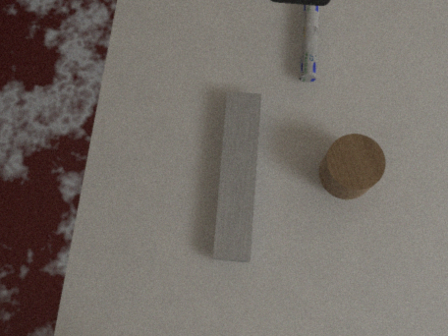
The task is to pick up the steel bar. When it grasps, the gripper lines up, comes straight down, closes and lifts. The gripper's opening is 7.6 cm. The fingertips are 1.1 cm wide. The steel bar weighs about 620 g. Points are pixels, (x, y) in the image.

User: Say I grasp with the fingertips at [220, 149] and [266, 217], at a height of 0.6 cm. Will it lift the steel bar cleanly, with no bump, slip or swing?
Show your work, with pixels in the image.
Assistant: Way in: a finger hits the steel bar at [225, 142].
Answer: No
